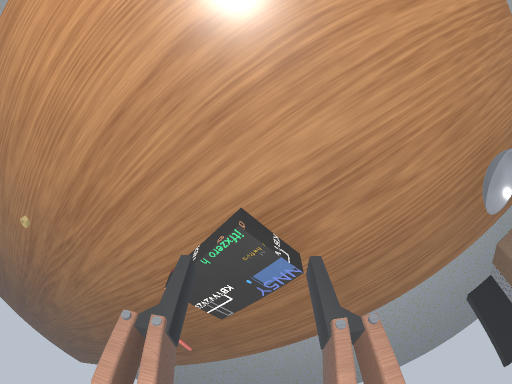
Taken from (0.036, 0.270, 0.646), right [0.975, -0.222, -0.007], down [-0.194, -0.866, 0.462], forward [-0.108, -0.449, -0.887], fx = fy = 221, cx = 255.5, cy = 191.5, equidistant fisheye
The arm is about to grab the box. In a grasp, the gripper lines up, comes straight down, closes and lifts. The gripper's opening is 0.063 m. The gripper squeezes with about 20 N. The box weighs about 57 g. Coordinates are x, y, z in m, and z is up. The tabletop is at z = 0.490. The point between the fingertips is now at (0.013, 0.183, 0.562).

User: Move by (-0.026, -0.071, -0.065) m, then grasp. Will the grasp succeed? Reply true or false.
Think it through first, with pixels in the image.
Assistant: Open fingertips: (212, 270) and (275, 271)
Their height above the table: 0.007 m
Way in: a finger hits the box at (210, 288).
Answer: false

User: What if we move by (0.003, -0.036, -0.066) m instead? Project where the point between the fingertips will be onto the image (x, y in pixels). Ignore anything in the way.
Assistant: (265, 238)

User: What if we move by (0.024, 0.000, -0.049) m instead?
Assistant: (284, 211)

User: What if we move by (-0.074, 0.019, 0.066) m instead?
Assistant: (76, 348)

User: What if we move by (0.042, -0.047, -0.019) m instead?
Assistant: (321, 279)

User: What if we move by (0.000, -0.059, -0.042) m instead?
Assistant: (268, 277)

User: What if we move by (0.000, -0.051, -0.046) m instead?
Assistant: (266, 267)
